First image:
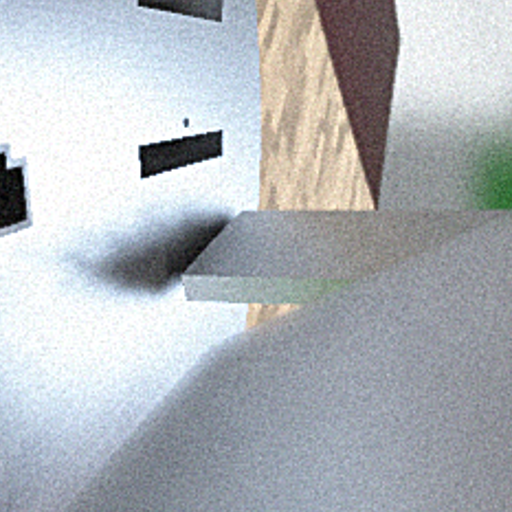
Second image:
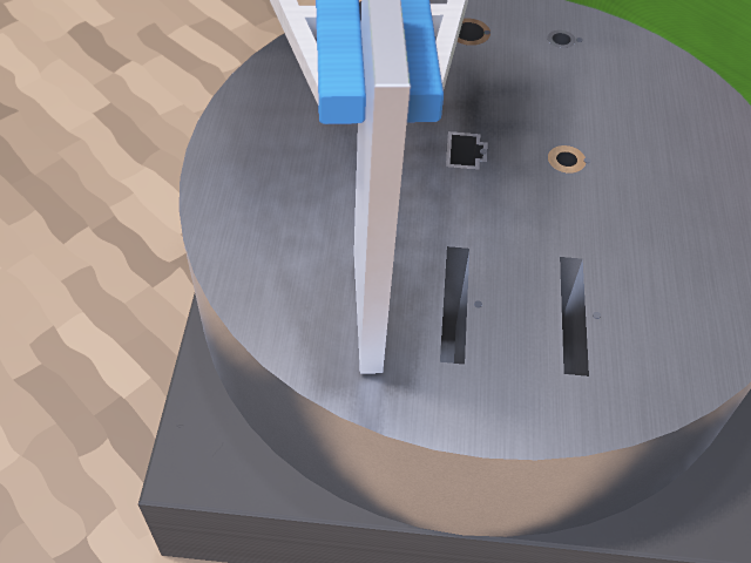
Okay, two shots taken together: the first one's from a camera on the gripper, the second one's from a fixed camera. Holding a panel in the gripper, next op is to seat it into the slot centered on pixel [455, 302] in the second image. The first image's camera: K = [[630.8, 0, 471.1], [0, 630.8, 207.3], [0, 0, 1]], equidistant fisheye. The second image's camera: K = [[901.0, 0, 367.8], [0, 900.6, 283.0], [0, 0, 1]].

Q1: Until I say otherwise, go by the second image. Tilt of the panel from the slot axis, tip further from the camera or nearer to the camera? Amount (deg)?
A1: 3° further
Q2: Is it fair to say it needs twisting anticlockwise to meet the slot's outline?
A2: No
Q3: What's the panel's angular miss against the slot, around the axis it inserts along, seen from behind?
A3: 9 degrees counterclockwise
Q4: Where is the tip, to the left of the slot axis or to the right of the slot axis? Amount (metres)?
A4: 0.0221 m left
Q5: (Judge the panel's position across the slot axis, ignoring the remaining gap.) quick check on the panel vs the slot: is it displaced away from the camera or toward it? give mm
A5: toward the camera, 6.9 mm
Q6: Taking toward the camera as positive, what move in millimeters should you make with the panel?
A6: -6.9 mm
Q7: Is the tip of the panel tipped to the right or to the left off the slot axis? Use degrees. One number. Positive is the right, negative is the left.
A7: -1
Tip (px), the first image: (215, 250)
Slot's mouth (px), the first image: (186, 151)
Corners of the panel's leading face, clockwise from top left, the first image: (240, 210), (243, 231), (185, 300), (180, 275)
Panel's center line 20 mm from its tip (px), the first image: (302, 251)
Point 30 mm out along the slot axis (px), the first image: (326, 151)
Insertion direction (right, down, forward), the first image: [-1.00, -0.02, 0.03]
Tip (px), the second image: (367, 310)
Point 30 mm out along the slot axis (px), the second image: (468, 227)
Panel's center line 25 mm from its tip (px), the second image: (371, 252)
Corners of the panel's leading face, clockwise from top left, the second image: (353, 252), (374, 252), (382, 373), (360, 374)
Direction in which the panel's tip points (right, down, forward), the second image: [-0.03, 0.56, 0.83]
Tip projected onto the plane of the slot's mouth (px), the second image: (367, 315)
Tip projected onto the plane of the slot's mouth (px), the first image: (206, 250)
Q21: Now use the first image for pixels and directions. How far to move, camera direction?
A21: 10.7 mm toward the camera.
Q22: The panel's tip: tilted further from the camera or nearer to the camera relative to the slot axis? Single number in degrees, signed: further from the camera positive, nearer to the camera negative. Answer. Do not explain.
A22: -2
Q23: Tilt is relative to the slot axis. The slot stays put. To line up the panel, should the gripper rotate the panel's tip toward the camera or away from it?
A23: Rotate the tip 2° away from the camera.
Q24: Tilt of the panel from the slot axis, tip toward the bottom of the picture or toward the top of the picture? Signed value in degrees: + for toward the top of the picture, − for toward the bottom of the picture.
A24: -1
